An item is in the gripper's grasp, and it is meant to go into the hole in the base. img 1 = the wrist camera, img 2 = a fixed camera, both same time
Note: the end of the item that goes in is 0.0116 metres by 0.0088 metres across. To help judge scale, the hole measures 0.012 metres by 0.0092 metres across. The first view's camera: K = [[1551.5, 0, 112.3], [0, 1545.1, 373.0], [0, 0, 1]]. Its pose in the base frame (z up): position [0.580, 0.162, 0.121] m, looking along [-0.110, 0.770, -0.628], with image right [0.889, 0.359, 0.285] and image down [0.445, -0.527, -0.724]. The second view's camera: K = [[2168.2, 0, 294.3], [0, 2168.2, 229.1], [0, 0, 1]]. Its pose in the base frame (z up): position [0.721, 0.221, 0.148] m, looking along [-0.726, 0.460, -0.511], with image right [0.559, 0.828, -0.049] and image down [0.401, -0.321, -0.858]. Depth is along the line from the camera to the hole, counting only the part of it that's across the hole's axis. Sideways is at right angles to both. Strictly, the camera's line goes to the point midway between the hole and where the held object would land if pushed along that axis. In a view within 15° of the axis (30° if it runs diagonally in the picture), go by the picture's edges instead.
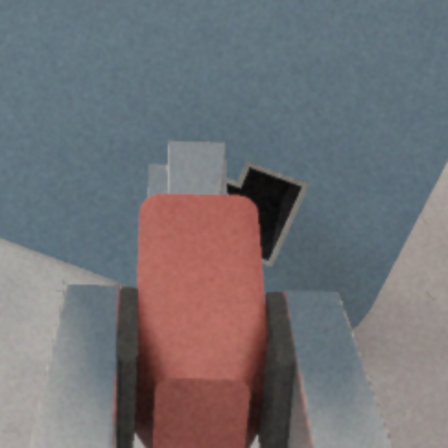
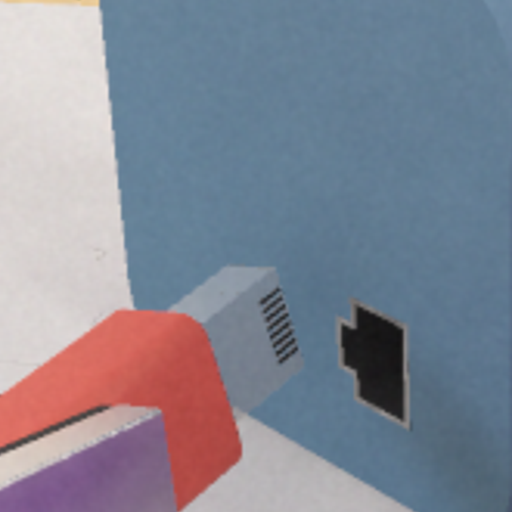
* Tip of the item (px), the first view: x=193, y=181
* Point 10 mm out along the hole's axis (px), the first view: x=248, y=257
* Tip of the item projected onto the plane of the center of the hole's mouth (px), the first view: x=203, y=153

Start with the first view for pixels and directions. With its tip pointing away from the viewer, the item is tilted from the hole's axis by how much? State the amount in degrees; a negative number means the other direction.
-1
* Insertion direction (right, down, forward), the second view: [0.72, -0.38, 0.58]
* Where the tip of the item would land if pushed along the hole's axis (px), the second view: x=315, y=287
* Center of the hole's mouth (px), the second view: x=380, y=363

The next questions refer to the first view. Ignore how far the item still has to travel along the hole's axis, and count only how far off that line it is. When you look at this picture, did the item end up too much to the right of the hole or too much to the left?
left

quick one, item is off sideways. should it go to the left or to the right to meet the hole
to the right
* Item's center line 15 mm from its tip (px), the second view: x=179, y=383
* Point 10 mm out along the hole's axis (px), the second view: x=312, y=404

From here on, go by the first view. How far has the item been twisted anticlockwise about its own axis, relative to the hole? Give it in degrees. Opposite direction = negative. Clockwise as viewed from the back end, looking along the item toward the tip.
16
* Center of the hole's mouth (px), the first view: x=259, y=214

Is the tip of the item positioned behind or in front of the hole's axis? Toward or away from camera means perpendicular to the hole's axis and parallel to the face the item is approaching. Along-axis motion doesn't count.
In front

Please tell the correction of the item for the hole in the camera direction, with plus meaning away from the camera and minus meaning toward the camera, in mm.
+6.4 mm
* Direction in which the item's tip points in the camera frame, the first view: [0.03, -0.65, 0.76]
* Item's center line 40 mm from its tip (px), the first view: x=199, y=400
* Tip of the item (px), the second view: x=267, y=314

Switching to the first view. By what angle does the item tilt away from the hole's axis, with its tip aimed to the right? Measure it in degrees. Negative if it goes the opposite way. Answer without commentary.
-11
